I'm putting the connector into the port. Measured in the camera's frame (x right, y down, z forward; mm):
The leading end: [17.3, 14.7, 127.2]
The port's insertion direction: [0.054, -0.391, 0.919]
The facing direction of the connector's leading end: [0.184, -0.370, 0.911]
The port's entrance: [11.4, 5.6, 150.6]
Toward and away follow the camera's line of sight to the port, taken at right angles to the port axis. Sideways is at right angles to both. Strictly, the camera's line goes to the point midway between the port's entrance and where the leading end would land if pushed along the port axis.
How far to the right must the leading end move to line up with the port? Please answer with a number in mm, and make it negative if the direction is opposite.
-7.2
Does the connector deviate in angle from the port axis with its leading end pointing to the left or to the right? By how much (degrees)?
Right, 7 degrees
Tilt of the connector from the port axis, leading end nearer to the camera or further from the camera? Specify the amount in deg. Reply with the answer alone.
Further, 2 degrees
